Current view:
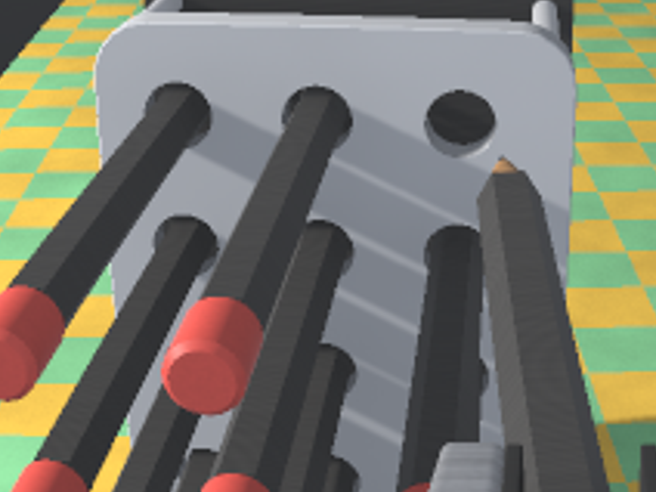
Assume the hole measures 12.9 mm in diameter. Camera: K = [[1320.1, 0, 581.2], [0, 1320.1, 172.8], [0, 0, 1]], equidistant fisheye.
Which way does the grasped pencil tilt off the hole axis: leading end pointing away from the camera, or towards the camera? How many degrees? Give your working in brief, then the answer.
Leading end at [502, 159]
50 mm back along its center line: [524, 287]
If it were straight, that would be at [497, 288]
The difference has a component of 3.1 px towards the camera
At about 6.68 px/mm, that's 3.1 / 6.68 = 0.5 mm
Its rear end leans asin(0.5 / 50) = 1° that way, so its leading end points away from the camera
Answer: 1° away
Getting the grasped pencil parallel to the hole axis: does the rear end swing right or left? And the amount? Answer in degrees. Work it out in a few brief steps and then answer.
Leading end at [502, 159]
50 mm back along its center line: [524, 287]
If it were straight, that would be at [497, 288]
The difference has a component of 27.1 px right
At about 7.43 px/mm, that's 27.1 / 7.43 = 3.6 mm
Its rear end leans asin(3.6 / 50) = 4° that way, so its leading end points left
Answer: 4° left
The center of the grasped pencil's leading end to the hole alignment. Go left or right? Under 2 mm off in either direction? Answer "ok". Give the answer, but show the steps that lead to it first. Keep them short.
Leading end at [502, 159], hole at [460, 124]
Gap along the axis ≈ 13.0 mm
Pushed straight in, it lands at [503, 133]
Its miss has a component of 43.8 px right
Scale that way ≈ 5.6 px/mm
Offset = 43.8 / 5.6 = 7.8 mm
Answer: Left
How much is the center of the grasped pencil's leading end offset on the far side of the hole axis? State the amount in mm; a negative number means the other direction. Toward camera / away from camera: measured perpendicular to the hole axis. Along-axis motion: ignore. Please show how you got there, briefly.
Leading end at [502, 159], hole at [460, 124]
Gap along the axis ≈ 13.0 mm
Pushed straight in, it lands at [503, 133]
Its miss has a component of 5.3 px away from the camera
Scale that way ≈ 5.29 px/mm
Offset = 5.3 / 5.29 = 1.0 mm
Answer: +1.0
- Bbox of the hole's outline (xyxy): [424, 90, 496, 158]
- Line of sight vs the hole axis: 19°
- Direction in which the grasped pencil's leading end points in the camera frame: [-0.11, -0.36, 0.93]
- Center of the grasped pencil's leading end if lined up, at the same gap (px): [456, 149]
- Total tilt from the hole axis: 4°
